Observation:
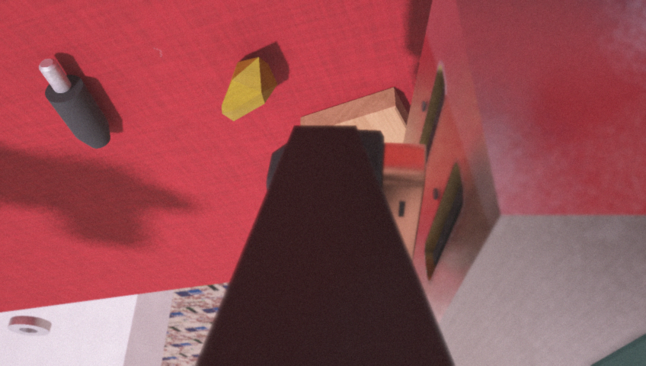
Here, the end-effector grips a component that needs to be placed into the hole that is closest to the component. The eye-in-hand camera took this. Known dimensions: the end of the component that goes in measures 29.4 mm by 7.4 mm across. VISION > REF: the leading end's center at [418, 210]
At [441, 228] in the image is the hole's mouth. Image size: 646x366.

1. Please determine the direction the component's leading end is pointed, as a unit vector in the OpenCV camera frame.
[0.99, 0.06, -0.13]
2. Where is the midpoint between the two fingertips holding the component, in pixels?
[325, 193]
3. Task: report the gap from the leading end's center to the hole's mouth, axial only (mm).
3.5
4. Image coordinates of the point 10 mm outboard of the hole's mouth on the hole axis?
[379, 228]
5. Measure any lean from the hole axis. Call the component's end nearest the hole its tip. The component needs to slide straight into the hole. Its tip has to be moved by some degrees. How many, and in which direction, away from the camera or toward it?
7 degrees, away from the camera.
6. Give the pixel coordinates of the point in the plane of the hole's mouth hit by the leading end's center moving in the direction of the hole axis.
[439, 210]
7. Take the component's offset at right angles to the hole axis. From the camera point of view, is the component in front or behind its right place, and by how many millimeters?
Behind, 1.1 mm
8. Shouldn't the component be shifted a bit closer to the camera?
Yes
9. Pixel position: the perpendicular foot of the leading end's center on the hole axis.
[419, 228]
